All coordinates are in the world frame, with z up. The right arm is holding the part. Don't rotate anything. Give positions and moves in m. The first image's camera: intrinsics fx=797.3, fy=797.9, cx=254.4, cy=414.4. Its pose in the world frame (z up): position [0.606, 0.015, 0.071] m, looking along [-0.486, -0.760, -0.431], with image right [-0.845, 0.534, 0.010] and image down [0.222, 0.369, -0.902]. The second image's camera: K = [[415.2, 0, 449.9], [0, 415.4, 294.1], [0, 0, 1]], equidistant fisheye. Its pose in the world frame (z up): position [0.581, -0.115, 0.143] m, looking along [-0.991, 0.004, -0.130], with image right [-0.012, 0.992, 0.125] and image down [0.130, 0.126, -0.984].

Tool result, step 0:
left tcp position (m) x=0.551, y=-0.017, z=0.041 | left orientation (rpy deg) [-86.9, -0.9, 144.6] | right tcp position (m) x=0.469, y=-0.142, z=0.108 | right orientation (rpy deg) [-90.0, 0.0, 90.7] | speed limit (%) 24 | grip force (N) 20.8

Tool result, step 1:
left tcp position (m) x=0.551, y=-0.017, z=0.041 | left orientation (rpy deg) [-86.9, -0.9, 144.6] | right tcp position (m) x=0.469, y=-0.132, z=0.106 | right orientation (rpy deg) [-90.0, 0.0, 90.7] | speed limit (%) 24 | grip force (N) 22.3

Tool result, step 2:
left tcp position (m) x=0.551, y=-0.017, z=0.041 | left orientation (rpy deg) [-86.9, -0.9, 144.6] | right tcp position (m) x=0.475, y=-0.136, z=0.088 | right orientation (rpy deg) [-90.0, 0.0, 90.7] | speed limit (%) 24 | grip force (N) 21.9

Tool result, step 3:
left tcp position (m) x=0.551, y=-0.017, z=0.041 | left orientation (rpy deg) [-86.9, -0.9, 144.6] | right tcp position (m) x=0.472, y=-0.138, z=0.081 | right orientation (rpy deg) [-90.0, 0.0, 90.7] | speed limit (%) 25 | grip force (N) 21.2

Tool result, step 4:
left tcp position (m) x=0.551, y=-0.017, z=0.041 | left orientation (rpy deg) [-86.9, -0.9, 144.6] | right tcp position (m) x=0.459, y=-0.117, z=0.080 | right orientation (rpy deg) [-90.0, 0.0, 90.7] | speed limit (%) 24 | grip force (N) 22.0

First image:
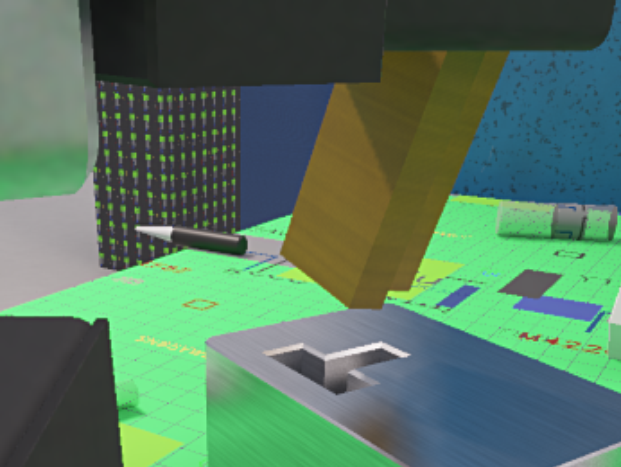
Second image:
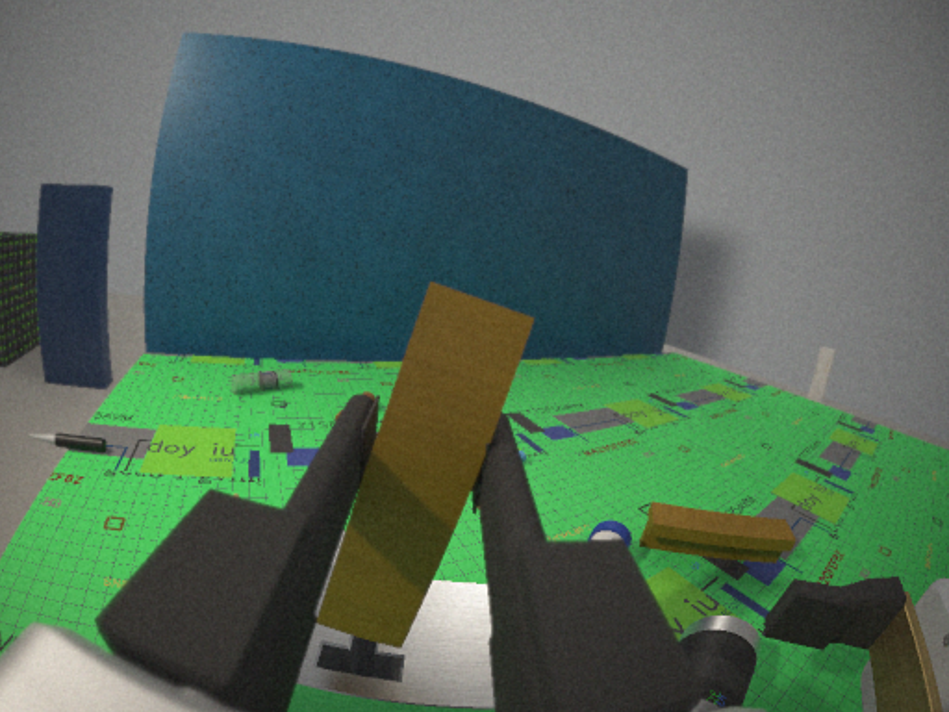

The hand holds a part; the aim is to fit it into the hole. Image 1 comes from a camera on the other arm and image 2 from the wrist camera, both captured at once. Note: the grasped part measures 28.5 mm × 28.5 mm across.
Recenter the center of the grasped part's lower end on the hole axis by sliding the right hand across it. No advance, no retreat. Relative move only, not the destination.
x=0.002, y=0.000, z=0.000
